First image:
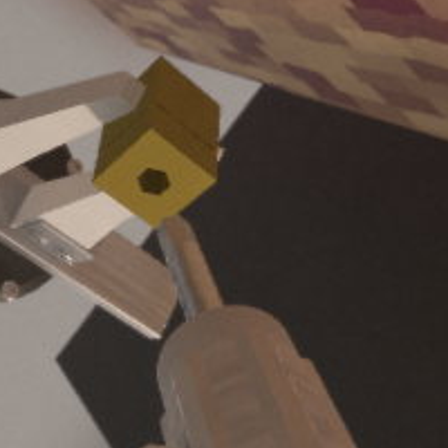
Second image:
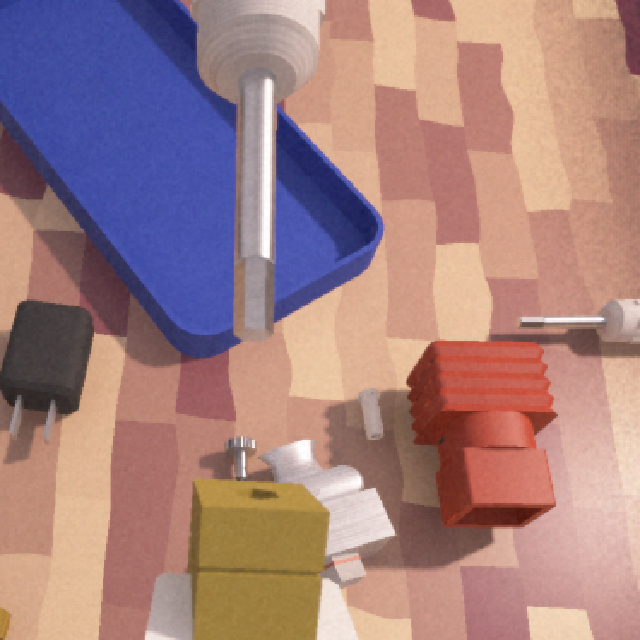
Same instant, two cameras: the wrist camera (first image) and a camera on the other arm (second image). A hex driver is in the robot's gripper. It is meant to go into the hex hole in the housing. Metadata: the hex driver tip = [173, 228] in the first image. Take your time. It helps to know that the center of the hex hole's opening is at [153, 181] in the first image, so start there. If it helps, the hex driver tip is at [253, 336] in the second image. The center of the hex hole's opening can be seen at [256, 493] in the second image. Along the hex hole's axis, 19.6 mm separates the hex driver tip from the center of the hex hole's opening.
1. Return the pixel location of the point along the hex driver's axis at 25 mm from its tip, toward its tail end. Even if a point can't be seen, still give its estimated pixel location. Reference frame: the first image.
[203, 306]

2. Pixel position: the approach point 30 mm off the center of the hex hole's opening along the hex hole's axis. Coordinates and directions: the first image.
[138, 302]

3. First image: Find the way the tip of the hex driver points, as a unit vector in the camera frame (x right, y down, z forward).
[-0.19, -0.55, 0.82]

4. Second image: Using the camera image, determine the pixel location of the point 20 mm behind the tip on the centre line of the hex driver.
[255, 194]

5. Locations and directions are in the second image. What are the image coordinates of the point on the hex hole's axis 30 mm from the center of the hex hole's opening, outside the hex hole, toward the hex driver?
[276, 247]

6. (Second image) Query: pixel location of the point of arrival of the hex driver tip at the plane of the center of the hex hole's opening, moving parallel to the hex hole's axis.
[242, 480]

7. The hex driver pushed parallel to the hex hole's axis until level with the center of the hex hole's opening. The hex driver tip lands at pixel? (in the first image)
[180, 153]

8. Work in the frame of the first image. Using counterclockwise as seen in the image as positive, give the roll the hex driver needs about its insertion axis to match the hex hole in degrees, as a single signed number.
-24

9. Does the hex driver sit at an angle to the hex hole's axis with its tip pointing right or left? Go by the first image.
Left

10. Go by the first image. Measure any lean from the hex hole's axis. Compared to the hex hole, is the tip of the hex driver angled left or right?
Left.

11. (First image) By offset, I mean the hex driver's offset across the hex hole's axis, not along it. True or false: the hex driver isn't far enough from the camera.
True

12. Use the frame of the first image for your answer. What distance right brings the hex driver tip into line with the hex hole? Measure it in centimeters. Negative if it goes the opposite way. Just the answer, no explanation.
-0.41

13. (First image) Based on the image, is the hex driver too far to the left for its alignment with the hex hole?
No

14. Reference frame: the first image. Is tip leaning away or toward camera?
away

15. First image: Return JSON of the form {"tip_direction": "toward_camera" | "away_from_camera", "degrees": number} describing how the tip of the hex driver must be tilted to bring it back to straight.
{"tip_direction": "toward_camera", "degrees": 17}

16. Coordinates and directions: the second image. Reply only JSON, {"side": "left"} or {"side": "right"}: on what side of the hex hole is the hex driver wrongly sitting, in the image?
{"side": "left"}

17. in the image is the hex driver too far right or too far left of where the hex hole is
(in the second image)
too far left

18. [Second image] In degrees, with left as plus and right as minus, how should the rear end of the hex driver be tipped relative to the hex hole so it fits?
-4°

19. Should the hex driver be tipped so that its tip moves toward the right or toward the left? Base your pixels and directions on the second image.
Its tip should move toward the left.
